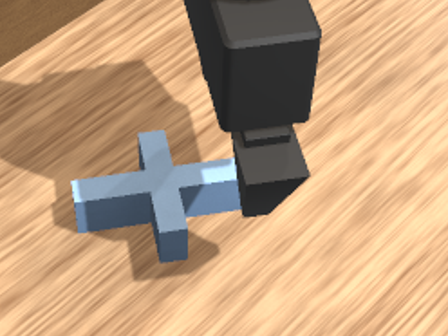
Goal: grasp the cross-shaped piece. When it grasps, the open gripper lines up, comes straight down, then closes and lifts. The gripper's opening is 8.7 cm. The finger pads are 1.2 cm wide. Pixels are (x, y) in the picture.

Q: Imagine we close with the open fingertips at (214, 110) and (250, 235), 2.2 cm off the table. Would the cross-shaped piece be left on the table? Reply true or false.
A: false
